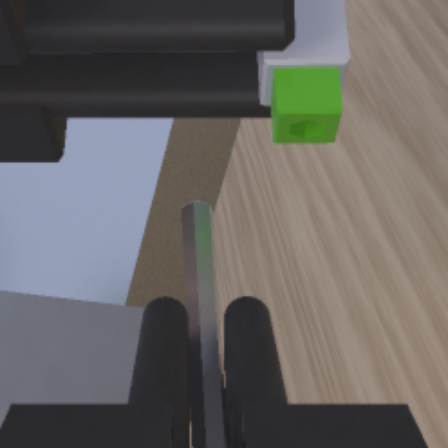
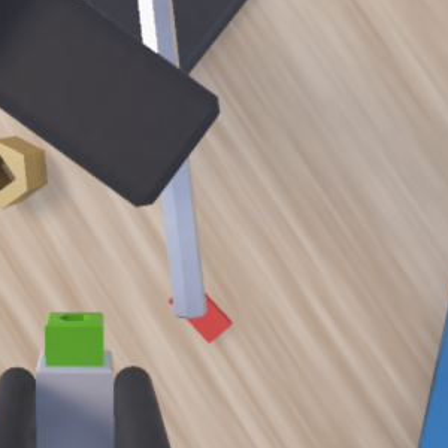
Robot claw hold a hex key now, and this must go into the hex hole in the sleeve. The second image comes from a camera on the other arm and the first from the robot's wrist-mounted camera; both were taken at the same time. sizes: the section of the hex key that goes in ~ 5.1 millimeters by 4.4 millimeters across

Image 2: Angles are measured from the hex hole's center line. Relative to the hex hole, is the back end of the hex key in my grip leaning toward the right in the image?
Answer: No

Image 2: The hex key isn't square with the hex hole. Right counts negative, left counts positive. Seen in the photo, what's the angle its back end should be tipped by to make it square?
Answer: -6°

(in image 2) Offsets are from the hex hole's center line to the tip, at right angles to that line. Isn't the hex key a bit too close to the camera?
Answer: Yes

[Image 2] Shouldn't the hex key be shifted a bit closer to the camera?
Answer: No

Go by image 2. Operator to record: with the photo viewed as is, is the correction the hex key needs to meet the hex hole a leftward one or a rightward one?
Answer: Leftward

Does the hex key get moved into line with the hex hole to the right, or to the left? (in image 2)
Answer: left

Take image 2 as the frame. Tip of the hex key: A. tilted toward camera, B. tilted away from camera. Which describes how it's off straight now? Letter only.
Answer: A
